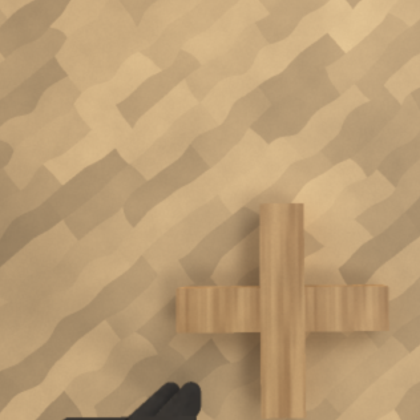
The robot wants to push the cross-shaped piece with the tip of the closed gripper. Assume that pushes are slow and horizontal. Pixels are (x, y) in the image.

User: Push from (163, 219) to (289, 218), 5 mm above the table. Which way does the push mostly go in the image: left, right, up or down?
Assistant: right

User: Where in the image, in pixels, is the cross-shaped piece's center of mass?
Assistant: (283, 307)

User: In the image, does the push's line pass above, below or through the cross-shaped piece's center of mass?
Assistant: Above it

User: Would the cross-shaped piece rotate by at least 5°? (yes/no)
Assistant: yes
